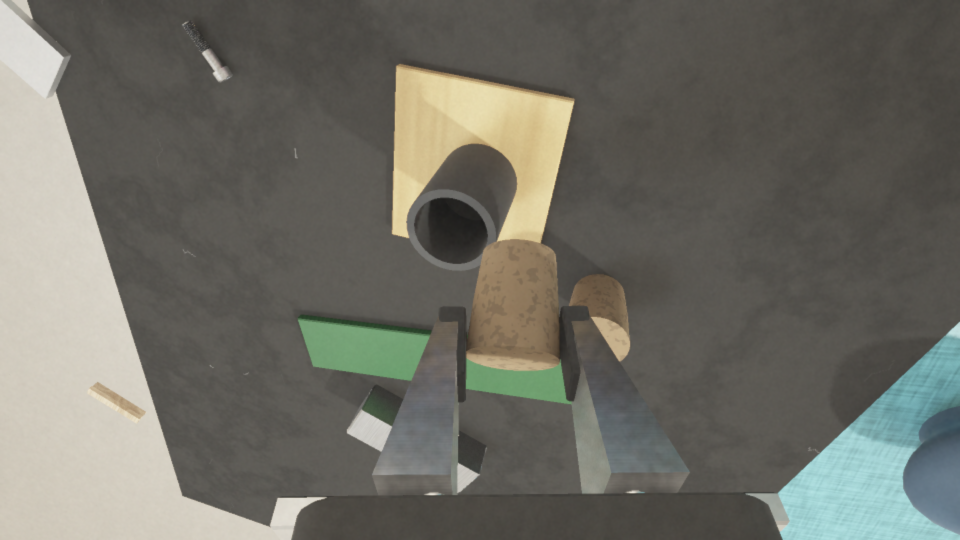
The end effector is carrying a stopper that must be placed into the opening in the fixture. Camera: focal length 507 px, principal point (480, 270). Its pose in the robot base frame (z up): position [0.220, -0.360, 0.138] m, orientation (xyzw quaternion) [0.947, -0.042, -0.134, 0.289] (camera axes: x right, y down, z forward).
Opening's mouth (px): (450, 232)
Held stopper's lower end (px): (519, 256)
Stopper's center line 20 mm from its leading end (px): (514, 322)
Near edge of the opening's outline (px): (462, 201)
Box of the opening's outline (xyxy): [414, 197, 487, 263]
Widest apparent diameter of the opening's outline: 77 px
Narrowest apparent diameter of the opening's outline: 63 px
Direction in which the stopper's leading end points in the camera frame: [0.09, -0.91, 0.41]
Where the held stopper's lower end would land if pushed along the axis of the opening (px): (525, 235)

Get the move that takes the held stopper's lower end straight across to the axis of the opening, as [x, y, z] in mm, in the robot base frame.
[-23.9, 2.0, 0.0]

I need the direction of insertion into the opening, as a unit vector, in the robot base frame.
[0.00, 0.00, -1.00]

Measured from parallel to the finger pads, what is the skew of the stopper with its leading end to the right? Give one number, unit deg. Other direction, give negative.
+5.9

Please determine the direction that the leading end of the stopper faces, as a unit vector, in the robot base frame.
[-0.02, 0.52, -0.85]

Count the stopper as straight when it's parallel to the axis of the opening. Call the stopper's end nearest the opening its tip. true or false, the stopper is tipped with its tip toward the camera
true

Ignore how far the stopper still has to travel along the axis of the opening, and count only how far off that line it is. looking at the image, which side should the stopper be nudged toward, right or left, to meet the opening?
left

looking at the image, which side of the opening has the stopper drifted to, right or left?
right

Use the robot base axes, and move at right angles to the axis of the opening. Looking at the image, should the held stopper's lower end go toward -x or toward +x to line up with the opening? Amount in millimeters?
23.9 mm -x

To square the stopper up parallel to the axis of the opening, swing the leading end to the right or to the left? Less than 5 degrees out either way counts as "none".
Right

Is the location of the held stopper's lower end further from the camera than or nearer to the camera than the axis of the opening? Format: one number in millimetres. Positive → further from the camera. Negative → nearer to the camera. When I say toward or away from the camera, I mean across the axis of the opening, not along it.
-9.8
